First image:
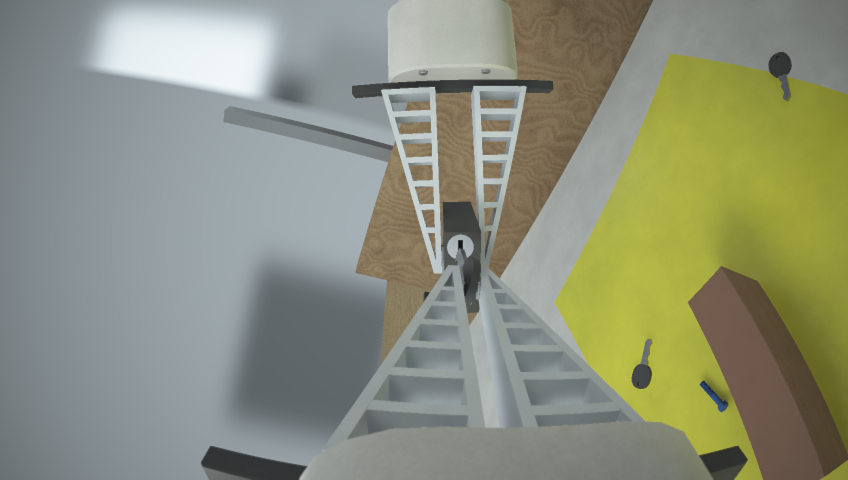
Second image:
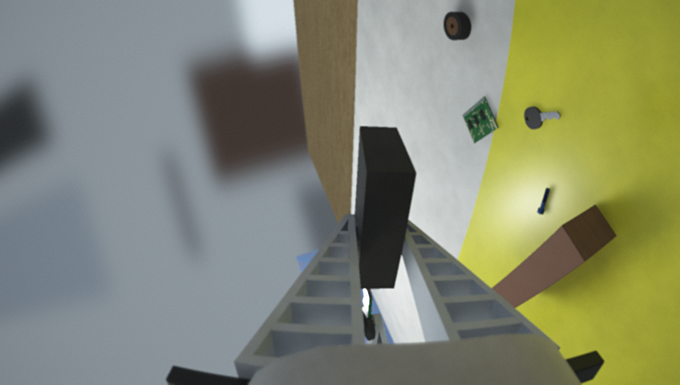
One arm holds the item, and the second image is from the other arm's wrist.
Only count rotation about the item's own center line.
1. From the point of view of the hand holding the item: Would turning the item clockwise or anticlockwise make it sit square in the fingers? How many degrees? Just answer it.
Anticlockwise, 14°
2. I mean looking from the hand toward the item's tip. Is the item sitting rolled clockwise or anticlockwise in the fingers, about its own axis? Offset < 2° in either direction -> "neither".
Clockwise
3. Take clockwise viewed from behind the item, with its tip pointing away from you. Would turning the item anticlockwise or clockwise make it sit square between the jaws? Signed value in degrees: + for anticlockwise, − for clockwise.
14
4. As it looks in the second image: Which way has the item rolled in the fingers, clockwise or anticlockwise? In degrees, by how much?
Anticlockwise, 14°
